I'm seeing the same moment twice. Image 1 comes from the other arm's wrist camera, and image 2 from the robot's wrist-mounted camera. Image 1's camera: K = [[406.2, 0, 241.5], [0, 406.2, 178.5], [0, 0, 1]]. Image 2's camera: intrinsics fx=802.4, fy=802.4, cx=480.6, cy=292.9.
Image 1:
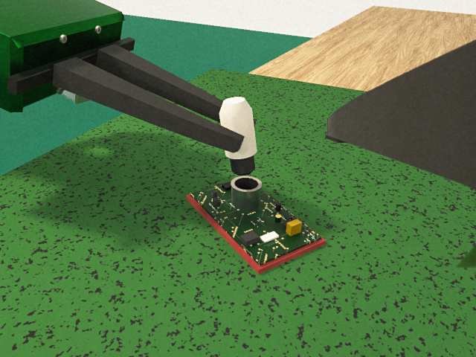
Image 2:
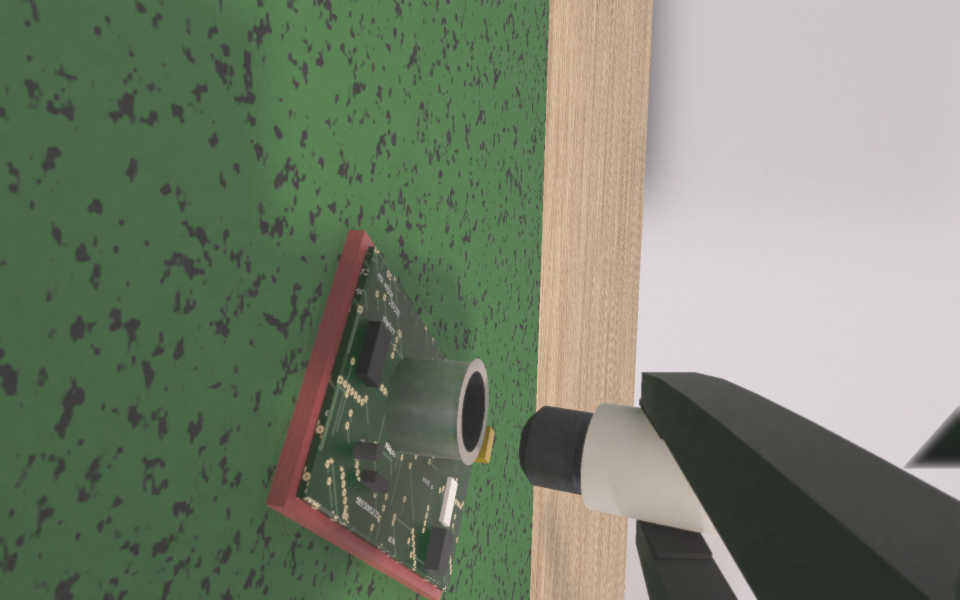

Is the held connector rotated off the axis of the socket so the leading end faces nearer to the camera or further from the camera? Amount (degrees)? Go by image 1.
2° nearer
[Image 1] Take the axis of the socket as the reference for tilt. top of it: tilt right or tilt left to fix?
right
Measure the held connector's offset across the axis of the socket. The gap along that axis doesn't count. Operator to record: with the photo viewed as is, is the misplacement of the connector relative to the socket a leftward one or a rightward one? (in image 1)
Leftward
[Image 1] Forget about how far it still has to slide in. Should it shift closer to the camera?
No
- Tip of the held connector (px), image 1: (243, 171)
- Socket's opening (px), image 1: (246, 183)
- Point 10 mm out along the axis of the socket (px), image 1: (246, 170)
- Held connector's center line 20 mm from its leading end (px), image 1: (239, 143)
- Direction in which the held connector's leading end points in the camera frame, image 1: [0.12, 0.88, 0.46]
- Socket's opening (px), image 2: (473, 411)
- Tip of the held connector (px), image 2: (529, 443)
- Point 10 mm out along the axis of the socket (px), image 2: (522, 416)
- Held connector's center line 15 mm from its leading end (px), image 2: (603, 456)
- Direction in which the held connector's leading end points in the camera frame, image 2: [-0.90, -0.08, 0.43]
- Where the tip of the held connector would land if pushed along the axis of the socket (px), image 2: (472, 437)
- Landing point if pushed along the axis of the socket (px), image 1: (243, 187)
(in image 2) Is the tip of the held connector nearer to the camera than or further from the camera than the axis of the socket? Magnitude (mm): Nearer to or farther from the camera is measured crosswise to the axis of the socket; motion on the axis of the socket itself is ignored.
1.3 mm further
